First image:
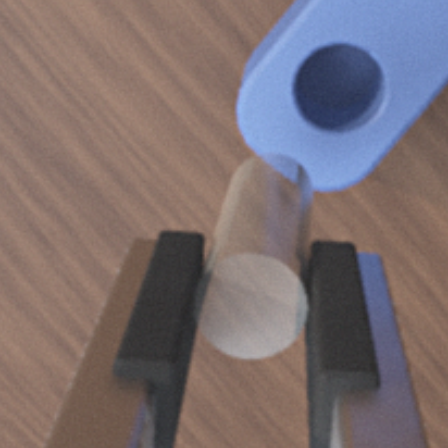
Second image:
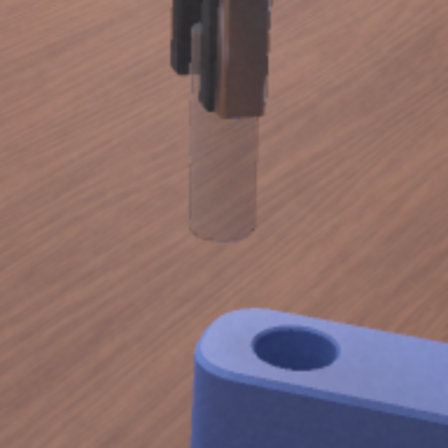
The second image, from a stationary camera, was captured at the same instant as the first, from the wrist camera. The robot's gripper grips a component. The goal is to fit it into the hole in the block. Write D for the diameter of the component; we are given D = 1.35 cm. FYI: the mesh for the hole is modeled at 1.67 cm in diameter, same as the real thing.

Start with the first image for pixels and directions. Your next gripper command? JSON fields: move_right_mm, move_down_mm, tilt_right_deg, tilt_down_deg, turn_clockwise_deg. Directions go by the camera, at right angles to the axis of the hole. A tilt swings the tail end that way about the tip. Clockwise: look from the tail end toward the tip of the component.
{"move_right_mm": 12.3, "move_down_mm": -11.8, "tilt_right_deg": 3, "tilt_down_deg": 0, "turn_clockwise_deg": 0}
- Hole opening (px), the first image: (340, 89)
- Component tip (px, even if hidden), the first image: (271, 190)
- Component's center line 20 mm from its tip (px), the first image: (263, 237)
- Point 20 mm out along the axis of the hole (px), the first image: (347, 116)
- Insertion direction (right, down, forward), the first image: [-0.05, -0.21, 0.98]
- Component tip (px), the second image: (221, 229)
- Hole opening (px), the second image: (295, 347)
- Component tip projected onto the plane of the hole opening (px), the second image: (217, 327)
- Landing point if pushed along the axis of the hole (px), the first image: (273, 152)
